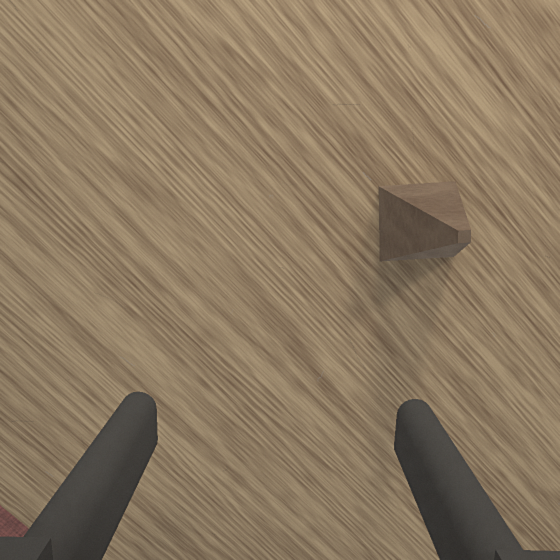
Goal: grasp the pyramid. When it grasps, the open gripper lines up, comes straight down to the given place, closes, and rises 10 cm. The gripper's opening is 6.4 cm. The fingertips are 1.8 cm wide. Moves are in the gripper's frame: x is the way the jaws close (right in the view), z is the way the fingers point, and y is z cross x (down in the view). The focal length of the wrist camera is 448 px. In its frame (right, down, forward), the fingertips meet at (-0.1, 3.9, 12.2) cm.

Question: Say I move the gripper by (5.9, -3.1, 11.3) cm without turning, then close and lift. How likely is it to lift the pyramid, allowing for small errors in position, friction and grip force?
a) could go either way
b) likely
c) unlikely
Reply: a

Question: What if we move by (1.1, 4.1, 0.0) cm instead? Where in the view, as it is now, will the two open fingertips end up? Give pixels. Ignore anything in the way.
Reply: (202, 549) and (421, 555)

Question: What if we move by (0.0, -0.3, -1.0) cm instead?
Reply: (147, 432) and (405, 439)

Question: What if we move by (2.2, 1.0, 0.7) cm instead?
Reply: (240, 440) and (459, 445)

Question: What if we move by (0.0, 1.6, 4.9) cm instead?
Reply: (194, 391) and (359, 396)
